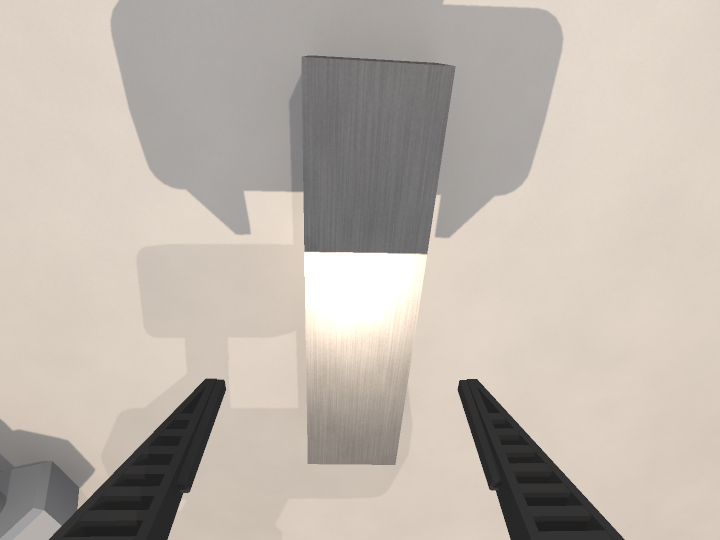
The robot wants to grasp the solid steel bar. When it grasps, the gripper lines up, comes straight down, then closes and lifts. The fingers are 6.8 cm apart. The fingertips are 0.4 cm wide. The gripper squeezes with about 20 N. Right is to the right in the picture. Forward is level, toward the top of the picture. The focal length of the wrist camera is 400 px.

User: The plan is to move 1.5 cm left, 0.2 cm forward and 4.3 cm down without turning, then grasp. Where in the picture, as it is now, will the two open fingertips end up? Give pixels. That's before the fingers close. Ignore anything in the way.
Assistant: (215, 298) and (393, 299)

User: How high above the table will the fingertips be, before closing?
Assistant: 1.0 cm

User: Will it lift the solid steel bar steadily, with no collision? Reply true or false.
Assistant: false
